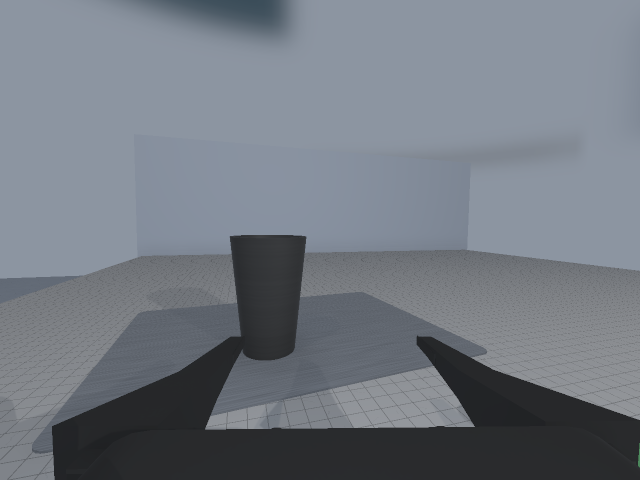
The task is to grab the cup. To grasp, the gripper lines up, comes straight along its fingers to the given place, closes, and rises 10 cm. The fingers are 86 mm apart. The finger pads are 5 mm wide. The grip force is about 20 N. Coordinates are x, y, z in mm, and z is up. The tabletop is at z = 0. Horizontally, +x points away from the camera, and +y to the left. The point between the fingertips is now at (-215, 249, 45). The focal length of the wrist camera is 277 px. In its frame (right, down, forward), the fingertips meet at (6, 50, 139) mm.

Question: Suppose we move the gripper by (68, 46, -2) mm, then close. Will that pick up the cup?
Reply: No
